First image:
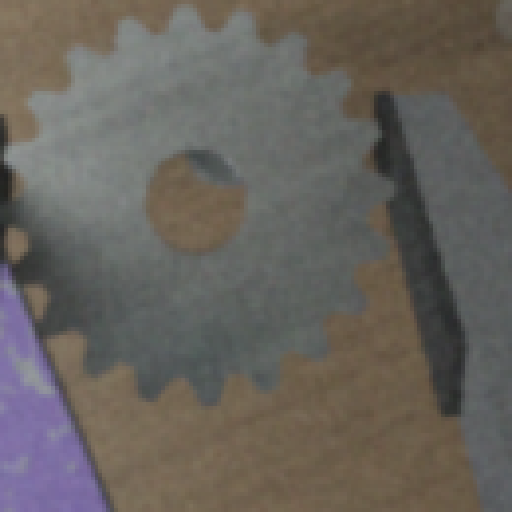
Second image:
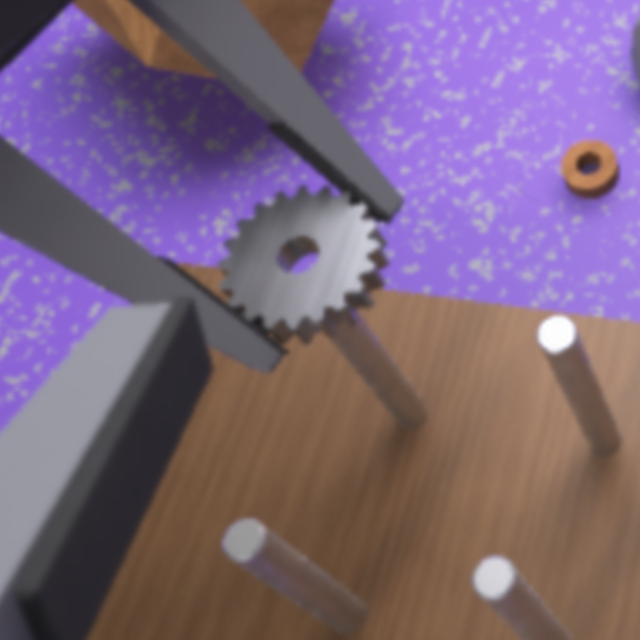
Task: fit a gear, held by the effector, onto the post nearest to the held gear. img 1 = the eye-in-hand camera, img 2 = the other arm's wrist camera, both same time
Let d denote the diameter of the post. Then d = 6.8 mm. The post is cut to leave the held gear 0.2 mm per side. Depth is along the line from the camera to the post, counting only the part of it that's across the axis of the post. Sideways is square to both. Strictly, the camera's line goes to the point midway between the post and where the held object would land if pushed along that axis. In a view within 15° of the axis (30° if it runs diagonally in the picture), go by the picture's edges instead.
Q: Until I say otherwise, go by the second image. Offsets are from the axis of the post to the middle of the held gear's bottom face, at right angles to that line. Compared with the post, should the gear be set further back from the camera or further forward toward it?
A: Further forward
